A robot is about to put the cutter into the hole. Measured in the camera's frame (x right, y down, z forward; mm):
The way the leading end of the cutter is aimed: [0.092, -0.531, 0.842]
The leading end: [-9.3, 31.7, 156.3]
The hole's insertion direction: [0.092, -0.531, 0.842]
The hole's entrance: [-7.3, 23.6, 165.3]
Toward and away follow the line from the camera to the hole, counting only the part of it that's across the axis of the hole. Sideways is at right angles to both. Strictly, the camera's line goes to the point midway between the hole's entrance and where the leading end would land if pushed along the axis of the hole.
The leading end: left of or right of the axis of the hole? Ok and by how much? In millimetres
left, 0.5 mm
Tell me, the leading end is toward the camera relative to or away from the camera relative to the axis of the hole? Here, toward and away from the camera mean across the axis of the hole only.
away
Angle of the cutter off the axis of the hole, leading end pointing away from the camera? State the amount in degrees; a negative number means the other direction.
0
